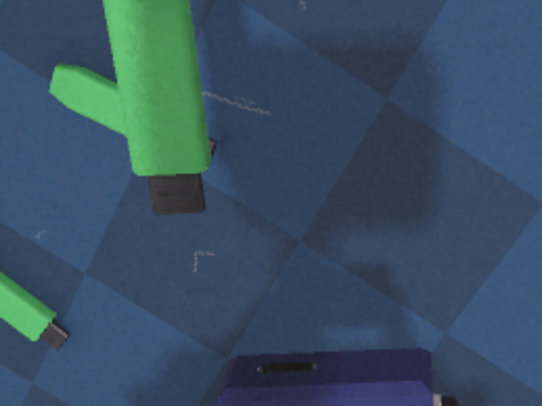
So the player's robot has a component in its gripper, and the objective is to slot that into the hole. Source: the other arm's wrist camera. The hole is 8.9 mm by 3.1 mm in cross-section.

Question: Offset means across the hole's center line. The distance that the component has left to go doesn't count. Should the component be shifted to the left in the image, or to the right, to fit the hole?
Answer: It should be shifted to the right.

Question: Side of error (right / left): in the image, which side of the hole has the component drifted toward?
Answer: Left

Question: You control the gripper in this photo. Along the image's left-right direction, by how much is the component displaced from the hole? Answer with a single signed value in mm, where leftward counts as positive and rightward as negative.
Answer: +13 mm

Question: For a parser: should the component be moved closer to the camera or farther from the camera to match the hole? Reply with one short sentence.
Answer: It should be moved closer to the camera.

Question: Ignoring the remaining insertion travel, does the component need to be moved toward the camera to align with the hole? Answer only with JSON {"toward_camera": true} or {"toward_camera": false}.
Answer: {"toward_camera": true}
